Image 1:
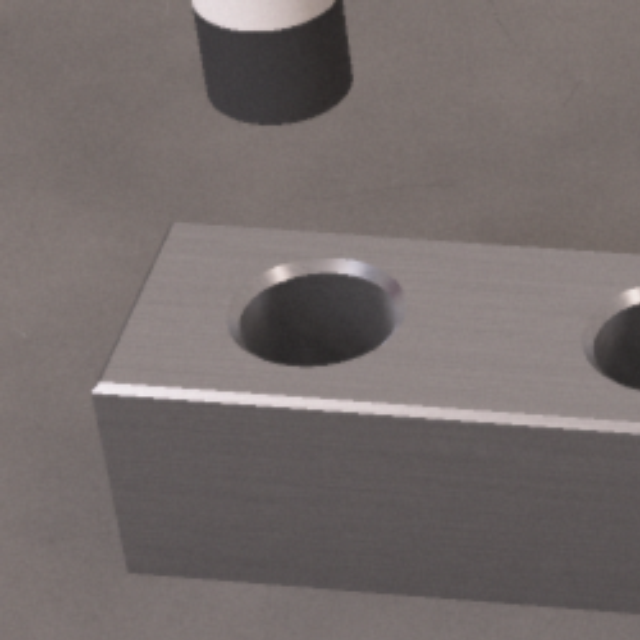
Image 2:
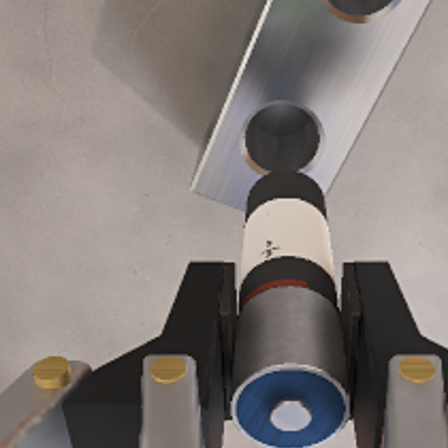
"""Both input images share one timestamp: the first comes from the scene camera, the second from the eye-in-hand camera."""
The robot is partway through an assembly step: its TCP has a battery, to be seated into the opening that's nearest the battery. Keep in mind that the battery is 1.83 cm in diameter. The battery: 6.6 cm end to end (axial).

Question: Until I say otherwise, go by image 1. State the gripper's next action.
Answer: It's lined up and straight, so push it straight in.
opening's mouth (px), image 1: (317, 311)
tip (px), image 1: (280, 86)
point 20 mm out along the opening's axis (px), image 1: (299, 187)
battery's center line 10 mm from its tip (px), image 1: (270, 18)
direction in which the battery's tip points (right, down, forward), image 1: [0.01, 0.74, 0.68]
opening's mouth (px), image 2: (282, 141)
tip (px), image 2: (285, 204)
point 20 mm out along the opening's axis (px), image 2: (282, 172)
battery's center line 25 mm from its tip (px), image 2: (287, 263)
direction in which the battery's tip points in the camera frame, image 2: [0.00, -0.54, 0.84]
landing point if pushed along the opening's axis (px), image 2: (284, 144)
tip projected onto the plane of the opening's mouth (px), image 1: (312, 314)
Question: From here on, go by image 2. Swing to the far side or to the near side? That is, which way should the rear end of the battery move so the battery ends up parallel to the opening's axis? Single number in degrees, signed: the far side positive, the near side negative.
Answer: -0.4
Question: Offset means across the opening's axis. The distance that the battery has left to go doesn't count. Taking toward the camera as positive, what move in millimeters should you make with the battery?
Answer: 0.7 mm
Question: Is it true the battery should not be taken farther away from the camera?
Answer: Yes
